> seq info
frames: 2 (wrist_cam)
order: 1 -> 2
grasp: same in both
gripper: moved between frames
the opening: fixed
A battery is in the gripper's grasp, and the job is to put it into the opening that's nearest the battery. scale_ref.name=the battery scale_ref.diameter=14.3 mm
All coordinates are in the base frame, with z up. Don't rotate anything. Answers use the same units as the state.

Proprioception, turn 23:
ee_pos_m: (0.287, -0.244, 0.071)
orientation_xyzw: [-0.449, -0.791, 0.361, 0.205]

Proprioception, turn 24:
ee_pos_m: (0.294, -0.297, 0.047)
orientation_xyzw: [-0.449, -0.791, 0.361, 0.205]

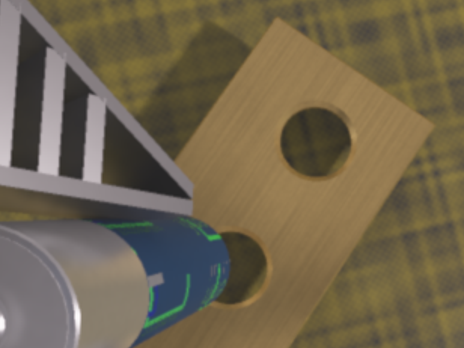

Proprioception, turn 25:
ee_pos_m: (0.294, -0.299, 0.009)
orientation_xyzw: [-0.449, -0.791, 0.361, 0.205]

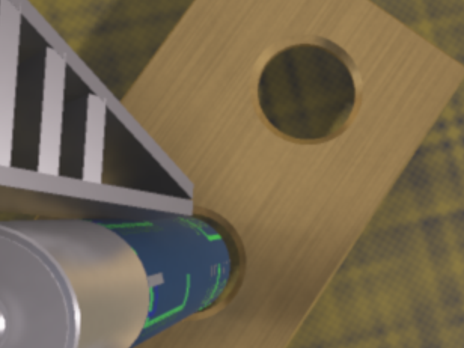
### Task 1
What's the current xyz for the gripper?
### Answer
(0.294, -0.299, 0.009)

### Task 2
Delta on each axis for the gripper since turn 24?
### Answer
(0.000, -0.002, -0.038)
